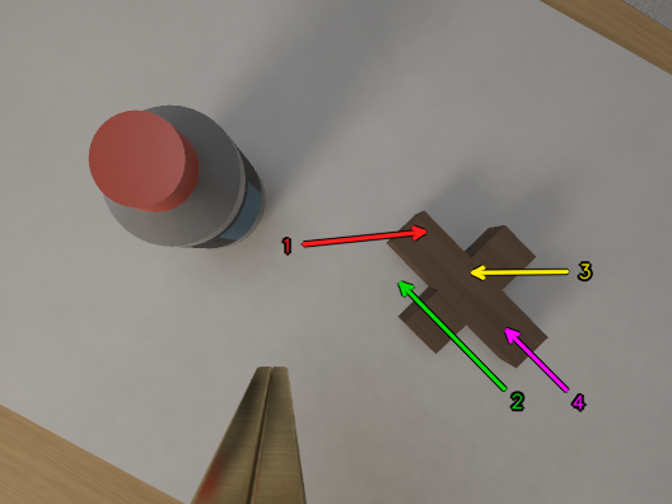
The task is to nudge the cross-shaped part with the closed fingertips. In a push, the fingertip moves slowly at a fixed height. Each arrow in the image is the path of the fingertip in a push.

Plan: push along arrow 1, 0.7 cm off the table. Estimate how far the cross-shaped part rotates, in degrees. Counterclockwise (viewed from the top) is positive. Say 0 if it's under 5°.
-21
